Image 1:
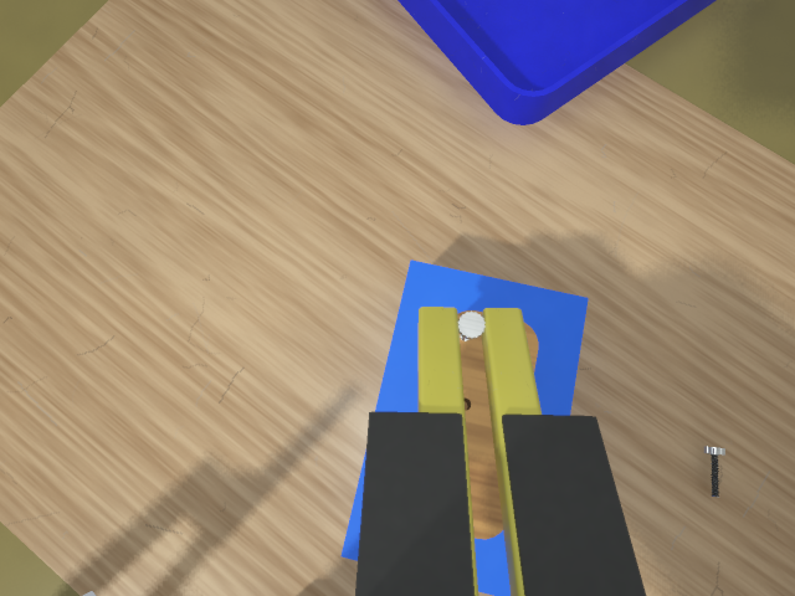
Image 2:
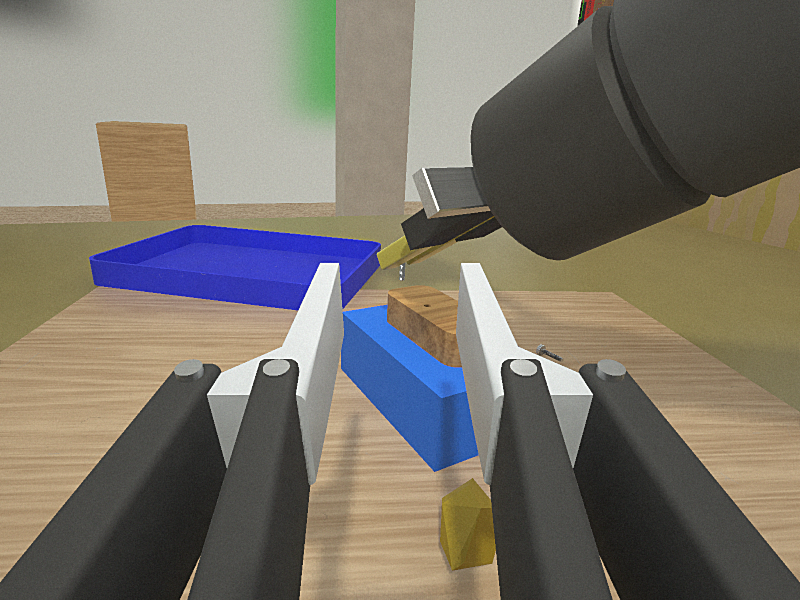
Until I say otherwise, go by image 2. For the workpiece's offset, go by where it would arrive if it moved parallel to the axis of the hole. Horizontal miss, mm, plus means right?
-13.9 mm

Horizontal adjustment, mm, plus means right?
13.9 mm

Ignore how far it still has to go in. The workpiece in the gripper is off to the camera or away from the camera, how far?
Away from the camera, 13.1 mm.
